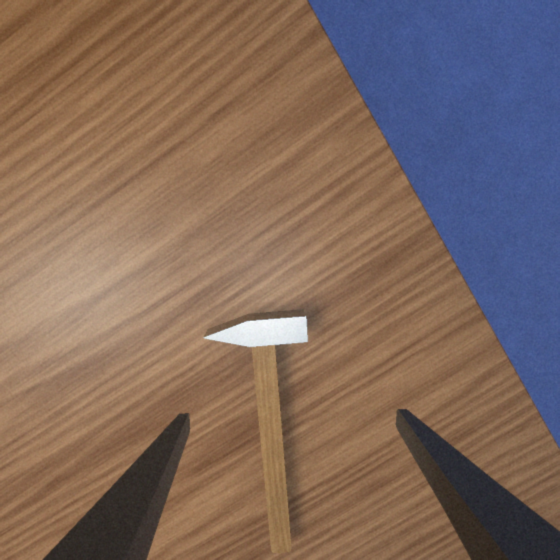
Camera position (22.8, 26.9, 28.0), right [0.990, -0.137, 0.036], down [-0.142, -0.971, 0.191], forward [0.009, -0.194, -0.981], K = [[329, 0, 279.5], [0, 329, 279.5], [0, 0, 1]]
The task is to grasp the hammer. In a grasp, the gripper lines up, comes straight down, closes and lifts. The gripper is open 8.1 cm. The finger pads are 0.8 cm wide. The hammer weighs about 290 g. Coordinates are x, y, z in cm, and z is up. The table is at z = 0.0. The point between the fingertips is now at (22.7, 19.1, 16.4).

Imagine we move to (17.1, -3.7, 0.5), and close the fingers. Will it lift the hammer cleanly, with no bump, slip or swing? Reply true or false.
false

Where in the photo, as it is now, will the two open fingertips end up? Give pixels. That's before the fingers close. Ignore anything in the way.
(214, 535) and (296, 532)

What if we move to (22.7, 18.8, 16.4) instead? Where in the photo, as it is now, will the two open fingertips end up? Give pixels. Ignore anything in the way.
(191, 427) and (396, 423)

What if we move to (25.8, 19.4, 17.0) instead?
(269, 411) and (484, 407)
